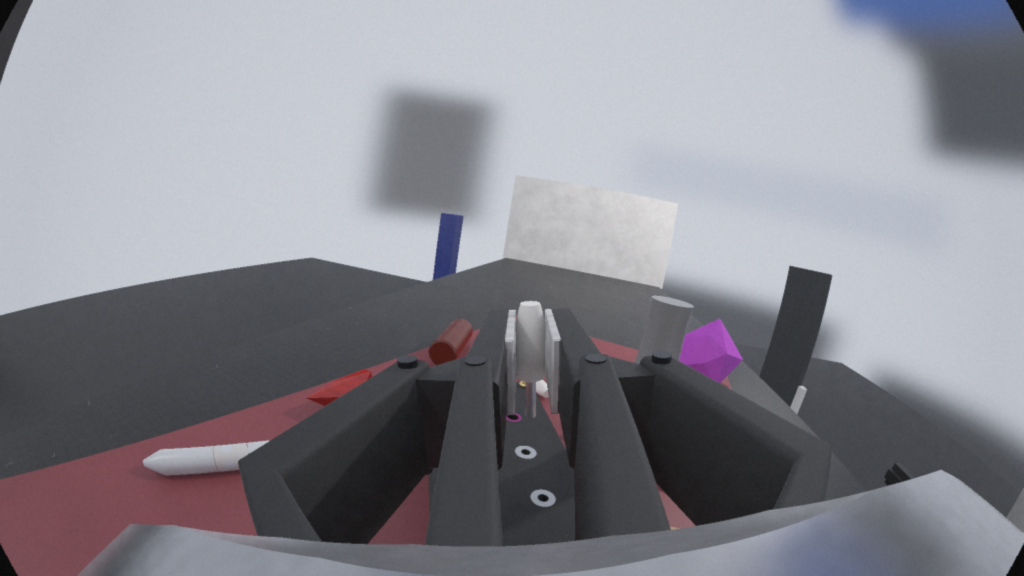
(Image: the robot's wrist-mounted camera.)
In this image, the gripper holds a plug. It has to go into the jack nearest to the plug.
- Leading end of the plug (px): (530, 416)
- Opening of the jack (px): (525, 452)
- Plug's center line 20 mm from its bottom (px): (530, 371)
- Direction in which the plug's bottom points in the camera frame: [0.02, 0.98, 0.19]
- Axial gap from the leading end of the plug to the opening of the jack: 19.8 mm
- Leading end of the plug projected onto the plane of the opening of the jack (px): (522, 455)
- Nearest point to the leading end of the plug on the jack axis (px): (534, 413)
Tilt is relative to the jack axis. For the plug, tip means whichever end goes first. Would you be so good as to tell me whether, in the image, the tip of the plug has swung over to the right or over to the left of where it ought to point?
It has swung 10° over to the right.
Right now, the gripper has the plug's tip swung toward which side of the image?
Right
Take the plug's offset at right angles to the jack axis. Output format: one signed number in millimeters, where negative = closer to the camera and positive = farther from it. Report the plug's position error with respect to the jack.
-2.8
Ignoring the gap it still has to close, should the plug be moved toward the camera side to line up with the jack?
No
